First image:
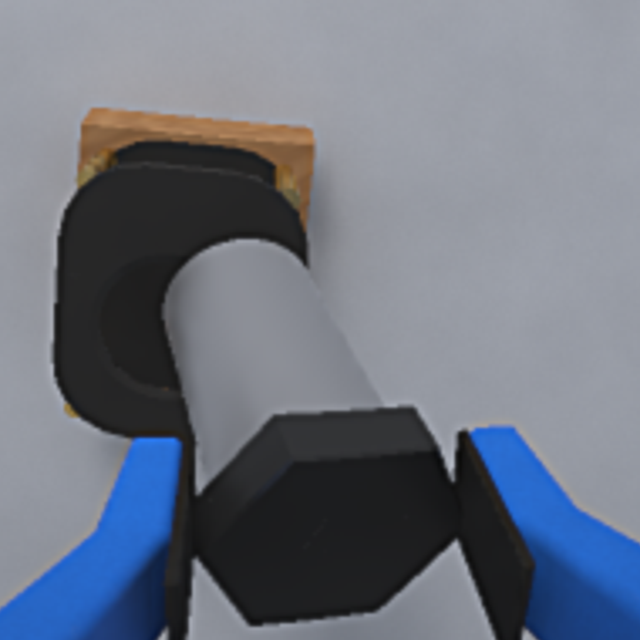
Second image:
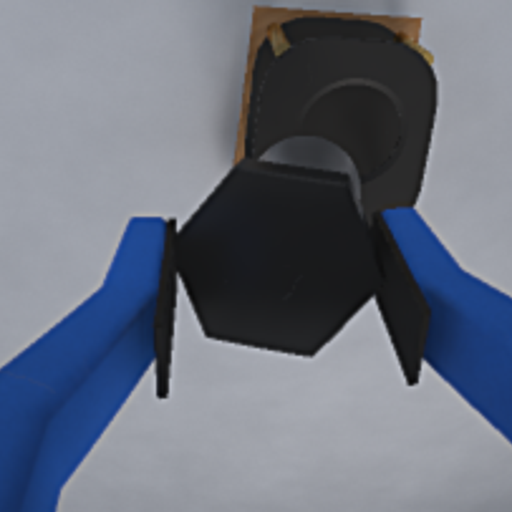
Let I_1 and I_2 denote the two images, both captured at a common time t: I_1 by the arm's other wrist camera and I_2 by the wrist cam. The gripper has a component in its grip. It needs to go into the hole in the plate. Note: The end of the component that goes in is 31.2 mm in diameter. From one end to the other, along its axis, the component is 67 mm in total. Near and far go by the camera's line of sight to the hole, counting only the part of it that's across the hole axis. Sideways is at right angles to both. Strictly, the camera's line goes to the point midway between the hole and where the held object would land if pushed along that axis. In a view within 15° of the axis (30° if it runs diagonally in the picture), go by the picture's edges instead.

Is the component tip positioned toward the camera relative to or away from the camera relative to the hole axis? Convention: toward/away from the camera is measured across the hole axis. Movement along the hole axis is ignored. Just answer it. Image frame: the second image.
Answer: Away

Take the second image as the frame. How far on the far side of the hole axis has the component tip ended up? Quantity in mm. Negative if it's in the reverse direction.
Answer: 3.7

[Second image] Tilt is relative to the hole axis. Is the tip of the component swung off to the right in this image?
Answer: Yes.

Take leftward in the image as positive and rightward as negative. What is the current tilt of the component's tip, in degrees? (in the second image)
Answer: -6°

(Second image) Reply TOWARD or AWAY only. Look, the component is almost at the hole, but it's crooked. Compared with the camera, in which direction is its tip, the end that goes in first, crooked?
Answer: AWAY

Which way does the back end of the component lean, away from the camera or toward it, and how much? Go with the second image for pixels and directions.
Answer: Toward the camera, 17 degrees.

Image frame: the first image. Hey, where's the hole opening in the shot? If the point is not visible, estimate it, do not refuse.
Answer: [168, 329]

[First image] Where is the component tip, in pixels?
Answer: [239, 305]

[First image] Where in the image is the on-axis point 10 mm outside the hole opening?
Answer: [164, 346]

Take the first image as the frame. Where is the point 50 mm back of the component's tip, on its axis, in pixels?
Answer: [307, 469]

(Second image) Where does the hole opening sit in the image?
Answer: [351, 134]

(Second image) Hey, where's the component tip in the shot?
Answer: [304, 188]

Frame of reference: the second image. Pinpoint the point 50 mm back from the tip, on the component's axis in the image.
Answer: [284, 240]

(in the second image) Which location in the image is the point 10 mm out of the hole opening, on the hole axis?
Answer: [358, 146]

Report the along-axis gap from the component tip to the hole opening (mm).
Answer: 14.0 mm

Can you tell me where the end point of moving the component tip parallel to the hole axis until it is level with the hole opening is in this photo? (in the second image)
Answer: [298, 168]

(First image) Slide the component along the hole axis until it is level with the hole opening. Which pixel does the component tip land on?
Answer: [239, 284]
